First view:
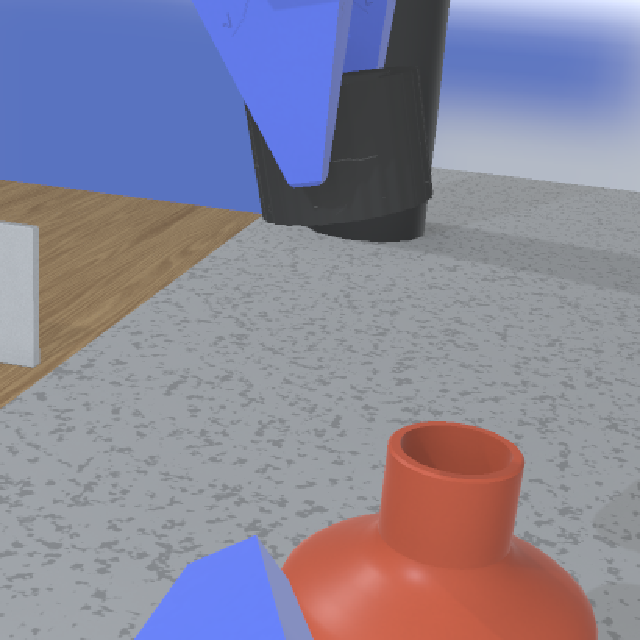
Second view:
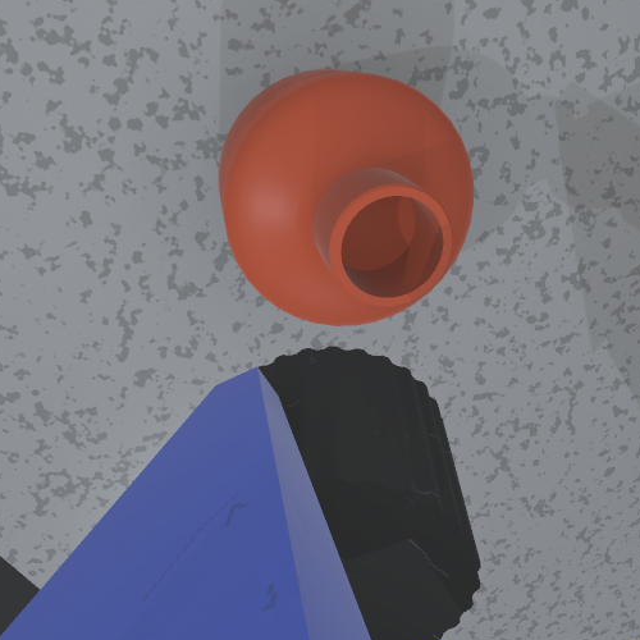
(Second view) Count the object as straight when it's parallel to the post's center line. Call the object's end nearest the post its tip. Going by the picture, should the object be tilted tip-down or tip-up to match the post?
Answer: tip-down
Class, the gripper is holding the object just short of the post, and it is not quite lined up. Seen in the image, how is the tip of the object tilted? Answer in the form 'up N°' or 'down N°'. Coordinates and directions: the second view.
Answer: up 7.4°
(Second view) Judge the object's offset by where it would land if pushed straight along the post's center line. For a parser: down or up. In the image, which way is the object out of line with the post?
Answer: down
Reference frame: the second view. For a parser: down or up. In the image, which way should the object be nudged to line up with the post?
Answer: up
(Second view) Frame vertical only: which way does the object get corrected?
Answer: Toward the top
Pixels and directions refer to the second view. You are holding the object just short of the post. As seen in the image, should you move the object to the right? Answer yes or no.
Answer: Yes
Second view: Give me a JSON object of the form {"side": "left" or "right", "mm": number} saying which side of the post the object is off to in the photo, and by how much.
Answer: {"side": "left", "mm": 21.3}
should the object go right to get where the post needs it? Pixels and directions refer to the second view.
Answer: yes
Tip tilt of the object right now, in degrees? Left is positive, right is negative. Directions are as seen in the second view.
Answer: -10.7°
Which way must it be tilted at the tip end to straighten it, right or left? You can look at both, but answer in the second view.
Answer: left
